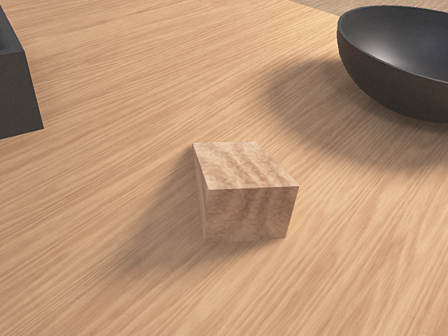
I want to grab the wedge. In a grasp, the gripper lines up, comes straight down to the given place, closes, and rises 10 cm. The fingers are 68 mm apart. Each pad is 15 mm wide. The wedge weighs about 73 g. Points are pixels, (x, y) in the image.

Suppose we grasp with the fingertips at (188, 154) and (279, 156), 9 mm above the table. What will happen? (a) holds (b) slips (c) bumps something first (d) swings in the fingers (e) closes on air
a
